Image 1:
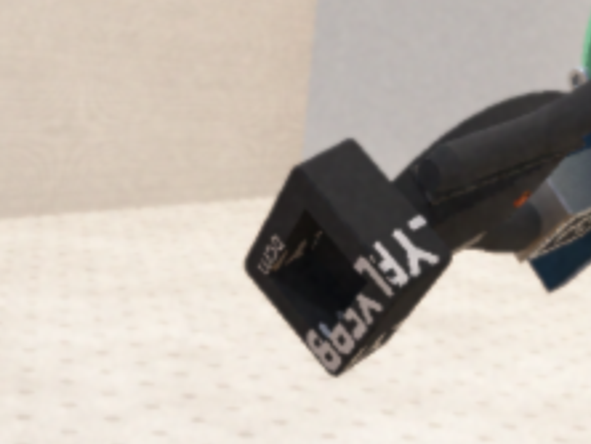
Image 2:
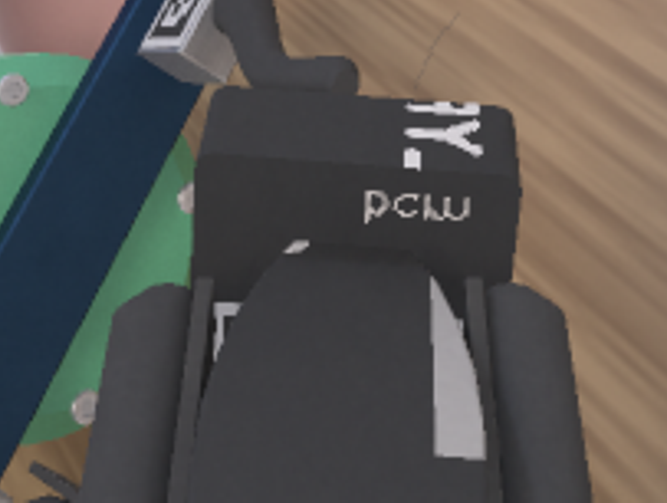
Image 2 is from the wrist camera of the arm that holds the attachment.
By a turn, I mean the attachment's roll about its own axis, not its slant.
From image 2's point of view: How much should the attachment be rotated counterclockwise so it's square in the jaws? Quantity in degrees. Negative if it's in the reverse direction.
+4

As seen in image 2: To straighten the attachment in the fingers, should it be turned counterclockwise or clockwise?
Counterclockwise
